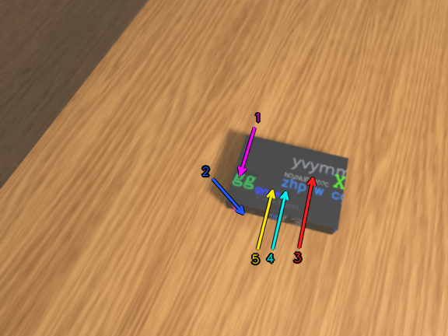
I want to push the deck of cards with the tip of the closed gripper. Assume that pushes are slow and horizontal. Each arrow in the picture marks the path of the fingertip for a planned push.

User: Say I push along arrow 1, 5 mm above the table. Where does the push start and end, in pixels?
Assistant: From (254, 128) to (240, 174)

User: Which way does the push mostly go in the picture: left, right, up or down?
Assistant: down

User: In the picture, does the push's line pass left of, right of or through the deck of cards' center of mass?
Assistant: Left of it

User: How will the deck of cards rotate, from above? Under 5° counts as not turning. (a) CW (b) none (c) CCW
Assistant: c
